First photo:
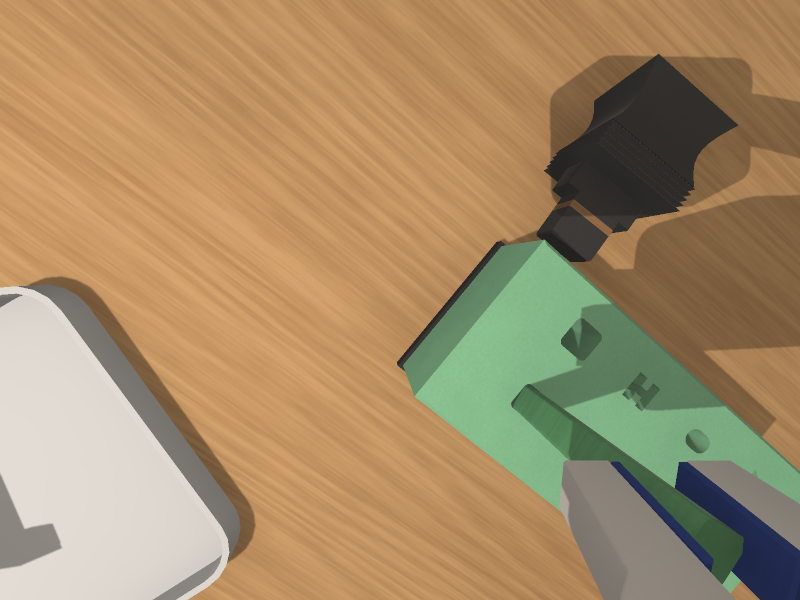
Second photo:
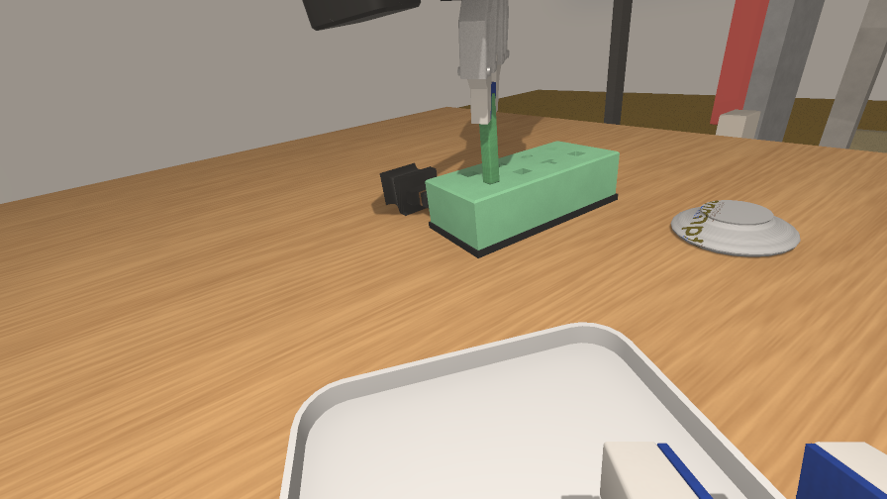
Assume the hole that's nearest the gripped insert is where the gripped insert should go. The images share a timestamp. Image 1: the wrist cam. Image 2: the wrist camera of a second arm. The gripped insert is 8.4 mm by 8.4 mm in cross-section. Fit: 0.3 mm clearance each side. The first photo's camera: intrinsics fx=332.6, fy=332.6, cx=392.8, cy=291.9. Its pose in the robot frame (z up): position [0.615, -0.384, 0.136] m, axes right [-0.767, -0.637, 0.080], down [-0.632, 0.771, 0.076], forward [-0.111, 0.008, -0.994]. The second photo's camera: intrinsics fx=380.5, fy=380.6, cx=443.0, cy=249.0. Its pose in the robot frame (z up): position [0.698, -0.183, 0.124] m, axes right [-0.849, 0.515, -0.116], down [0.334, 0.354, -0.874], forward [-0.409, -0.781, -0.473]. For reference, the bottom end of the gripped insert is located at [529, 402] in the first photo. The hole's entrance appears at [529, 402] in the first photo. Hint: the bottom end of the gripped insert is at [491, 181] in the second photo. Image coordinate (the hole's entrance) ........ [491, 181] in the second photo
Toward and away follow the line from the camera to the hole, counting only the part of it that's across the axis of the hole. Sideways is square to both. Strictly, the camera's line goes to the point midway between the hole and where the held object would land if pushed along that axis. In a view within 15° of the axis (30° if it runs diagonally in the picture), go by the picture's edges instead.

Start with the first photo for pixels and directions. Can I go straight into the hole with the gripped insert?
No. Roll the gripped insert 8.6° clockwise, as seen from its rear end. Then slide it straight in.
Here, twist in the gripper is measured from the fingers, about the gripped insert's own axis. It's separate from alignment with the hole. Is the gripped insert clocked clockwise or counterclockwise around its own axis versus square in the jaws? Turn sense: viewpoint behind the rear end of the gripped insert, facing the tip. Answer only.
Clockwise
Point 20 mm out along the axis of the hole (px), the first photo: [567, 434]
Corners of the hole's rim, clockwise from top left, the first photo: [528, 382], [548, 399], [530, 421], [509, 404]
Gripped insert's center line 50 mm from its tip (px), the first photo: [680, 525]
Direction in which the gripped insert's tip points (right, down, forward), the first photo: [-0.08, -0.07, 0.99]
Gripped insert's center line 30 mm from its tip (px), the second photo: [488, 136]
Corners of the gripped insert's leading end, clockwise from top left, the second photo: [482, 181], [491, 178], [500, 180], [491, 184]
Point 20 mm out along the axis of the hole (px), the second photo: [489, 152]
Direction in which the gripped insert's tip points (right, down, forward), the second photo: [0.12, 0.87, 0.47]
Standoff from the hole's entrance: 0.2 mm
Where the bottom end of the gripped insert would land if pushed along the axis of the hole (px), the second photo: [491, 181]
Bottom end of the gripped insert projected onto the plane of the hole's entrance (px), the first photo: [529, 401]
